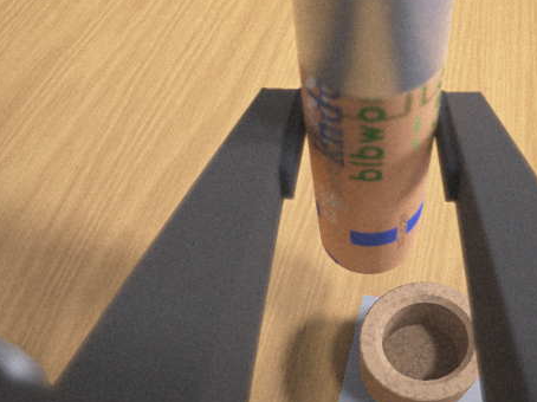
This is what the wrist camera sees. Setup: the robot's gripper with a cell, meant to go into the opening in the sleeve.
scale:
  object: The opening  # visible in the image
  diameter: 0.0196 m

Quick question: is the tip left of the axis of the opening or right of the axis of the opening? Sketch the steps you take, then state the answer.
Tip at [369, 231], opening at [426, 338]
Gap along the axis ≈ 30.7 mm
Pushed straight in, it lands at [367, 290]
Its miss has a component of 64.8 px left
Scale that way ≈ 4.41 px/mm
Offset = 64.8 / 4.41 = 14.7 mm
So: left
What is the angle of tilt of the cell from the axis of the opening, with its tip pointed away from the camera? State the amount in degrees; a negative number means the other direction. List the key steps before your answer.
Tip at [369, 231]
50 mm back along its center line: [372, 37]
If it were straight, that would be at [372, 34]
The difference has a component of 3.2 px towards the camera
At about 5.61 px/mm, that's 3.2 / 5.61 = 0.6 mm
Its rear end leans asin(0.6 / 50) = 1° that way, so its tip points away from the camera
So: 1
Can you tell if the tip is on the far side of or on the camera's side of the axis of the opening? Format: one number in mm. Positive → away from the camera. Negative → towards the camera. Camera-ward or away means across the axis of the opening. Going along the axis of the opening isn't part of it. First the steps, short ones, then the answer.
Tip at [369, 231], opening at [426, 338]
Gap along the axis ≈ 30.7 mm
Pushed straight in, it lands at [367, 290]
Its miss has a component of 40.3 px away from the camera
Scale that way ≈ 3.95 px/mm
Offset = 40.3 / 3.95 = 10.2 mm
So: 10.2
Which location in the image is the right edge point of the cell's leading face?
[417, 237]
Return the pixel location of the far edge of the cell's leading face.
[376, 191]
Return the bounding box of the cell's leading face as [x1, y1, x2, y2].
[320, 191, 417, 275]
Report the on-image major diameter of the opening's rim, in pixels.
87 px
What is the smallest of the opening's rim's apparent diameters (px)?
78 px
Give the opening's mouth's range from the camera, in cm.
13.3 cm
